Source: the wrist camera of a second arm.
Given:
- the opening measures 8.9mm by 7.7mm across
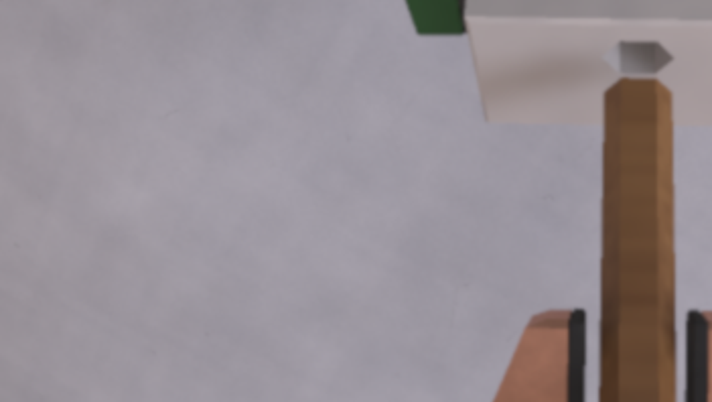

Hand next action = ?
It's lined up and straight, so slide it straight in.
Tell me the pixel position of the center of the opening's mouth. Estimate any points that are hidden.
(638, 57)
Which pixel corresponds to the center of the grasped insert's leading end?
(638, 92)
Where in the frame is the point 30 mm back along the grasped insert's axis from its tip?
(637, 336)
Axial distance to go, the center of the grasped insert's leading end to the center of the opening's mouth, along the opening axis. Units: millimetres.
5 mm
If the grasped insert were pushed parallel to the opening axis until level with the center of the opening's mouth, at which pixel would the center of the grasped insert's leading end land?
(638, 57)
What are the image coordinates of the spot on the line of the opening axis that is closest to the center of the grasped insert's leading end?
(638, 92)
